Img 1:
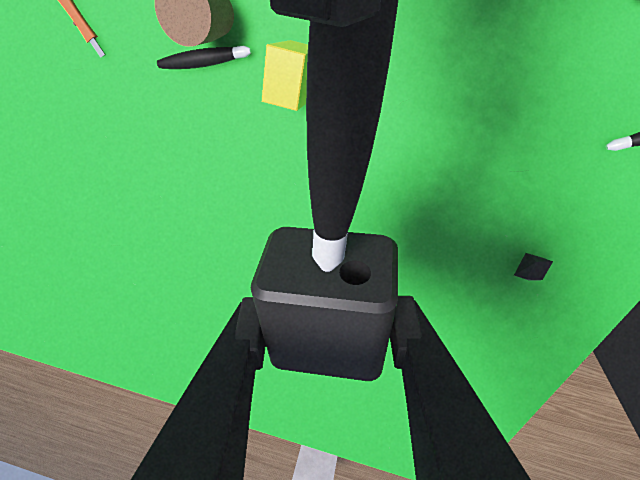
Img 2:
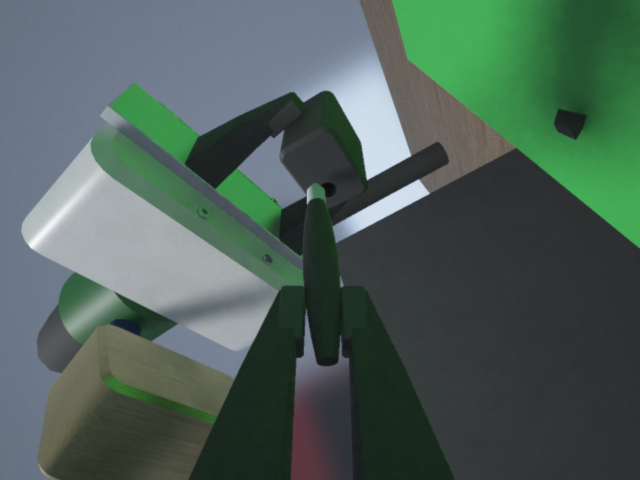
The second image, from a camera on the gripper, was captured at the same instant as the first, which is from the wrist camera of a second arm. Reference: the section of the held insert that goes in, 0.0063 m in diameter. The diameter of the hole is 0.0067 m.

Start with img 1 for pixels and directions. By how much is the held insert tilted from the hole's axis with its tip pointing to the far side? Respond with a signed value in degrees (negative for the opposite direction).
-1.0
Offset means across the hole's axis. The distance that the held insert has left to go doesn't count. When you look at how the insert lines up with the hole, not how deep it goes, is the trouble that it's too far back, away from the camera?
No
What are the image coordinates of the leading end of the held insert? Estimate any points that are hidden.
(327, 266)
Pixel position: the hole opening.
(355, 272)
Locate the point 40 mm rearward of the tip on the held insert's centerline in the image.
(349, 48)
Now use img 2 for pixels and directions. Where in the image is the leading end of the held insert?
(315, 186)
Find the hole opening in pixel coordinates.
(327, 190)
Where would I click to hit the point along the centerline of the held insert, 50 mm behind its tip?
(323, 307)
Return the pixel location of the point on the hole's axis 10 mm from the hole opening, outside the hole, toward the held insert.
(327, 206)
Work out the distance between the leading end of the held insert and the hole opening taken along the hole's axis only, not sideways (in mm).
3.1 mm
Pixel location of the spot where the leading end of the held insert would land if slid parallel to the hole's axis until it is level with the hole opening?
(315, 181)
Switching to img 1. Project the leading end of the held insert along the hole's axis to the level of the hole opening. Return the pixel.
(327, 276)
